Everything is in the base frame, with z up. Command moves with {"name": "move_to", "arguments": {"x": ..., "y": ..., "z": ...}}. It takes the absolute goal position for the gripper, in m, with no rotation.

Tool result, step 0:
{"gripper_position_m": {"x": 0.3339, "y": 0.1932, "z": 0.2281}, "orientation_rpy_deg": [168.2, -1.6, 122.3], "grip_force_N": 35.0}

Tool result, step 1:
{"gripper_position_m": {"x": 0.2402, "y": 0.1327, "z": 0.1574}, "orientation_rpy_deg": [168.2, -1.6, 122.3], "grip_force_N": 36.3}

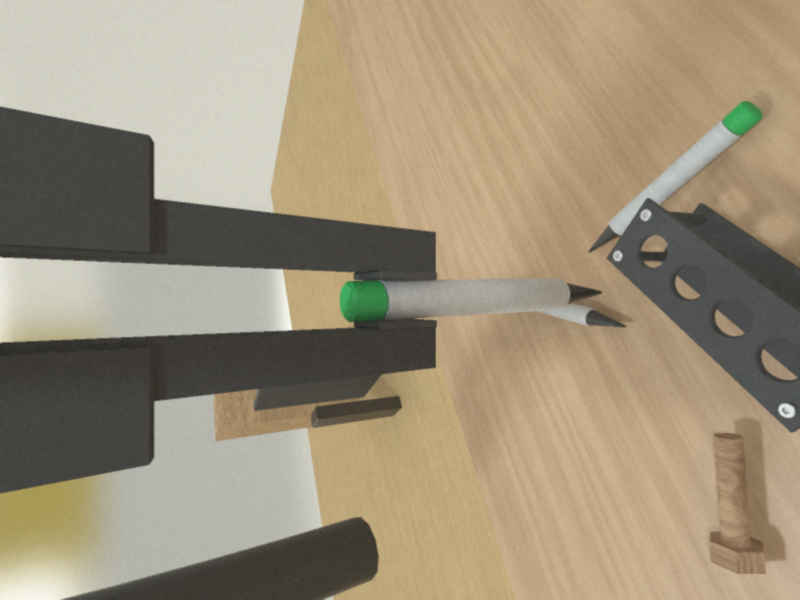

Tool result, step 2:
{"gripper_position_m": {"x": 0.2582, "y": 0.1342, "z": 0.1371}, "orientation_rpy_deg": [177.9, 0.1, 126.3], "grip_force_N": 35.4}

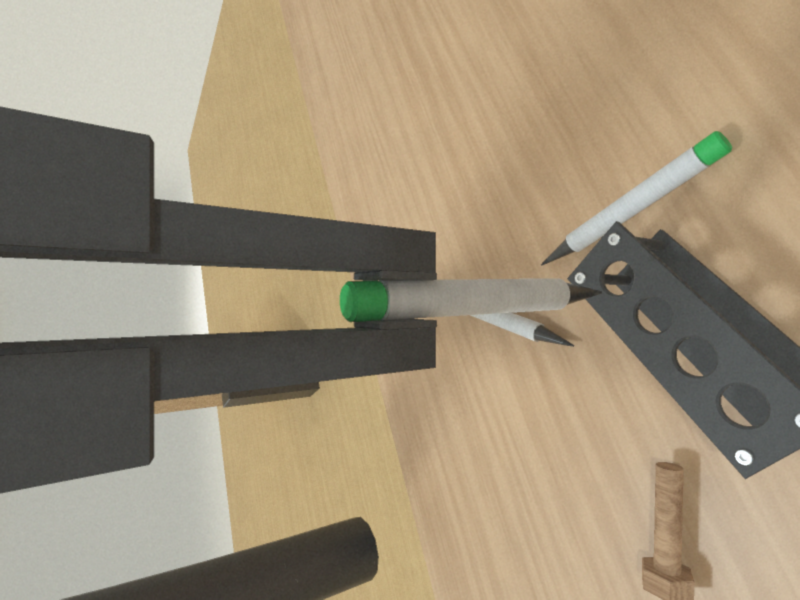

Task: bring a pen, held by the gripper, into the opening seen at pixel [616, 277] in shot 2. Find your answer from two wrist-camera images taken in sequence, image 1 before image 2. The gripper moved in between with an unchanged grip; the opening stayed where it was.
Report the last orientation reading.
[177.9, 0.1, 126.3]
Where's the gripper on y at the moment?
0.1342
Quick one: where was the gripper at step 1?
{"x": 0.2402, "y": 0.1327, "z": 0.1574}
